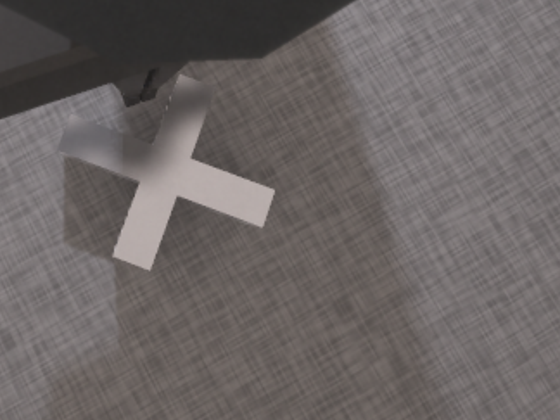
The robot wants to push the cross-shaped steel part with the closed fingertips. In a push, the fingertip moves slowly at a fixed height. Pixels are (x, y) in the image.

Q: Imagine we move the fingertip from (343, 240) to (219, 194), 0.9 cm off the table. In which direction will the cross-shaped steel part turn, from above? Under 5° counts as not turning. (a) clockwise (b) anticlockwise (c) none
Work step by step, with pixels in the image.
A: In the image, it goes mostly left.
The center of mass is at (162, 171).
The push's line passes through the center of mass.
Pushing left, through the center of mass, slides it with almost no turn.
Answer: c
